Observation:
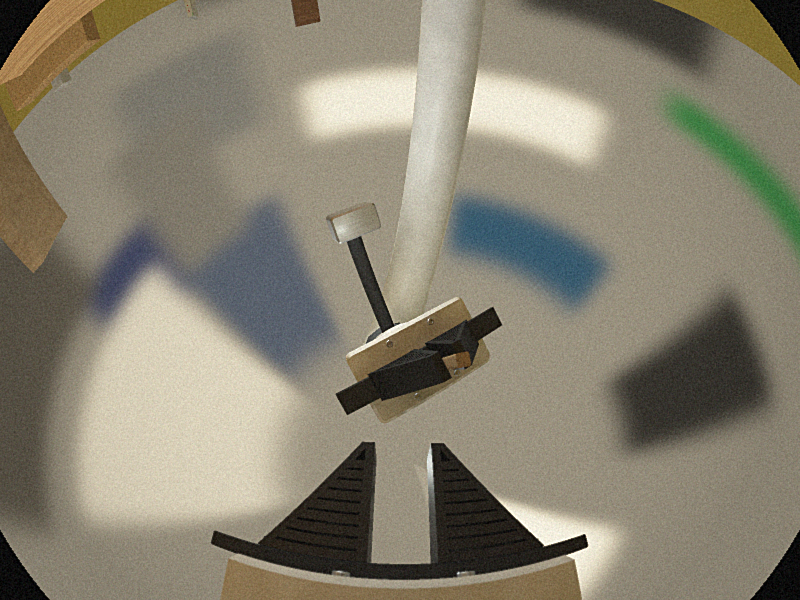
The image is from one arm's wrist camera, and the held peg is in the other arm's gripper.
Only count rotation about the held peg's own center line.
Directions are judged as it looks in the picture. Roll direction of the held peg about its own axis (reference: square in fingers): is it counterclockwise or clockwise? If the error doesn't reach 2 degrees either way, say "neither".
Clockwise
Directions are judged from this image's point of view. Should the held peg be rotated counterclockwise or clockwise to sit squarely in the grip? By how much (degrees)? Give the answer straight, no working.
19.3 degrees counterclockwise
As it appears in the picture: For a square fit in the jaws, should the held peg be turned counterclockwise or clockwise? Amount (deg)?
19.3 degrees counterclockwise
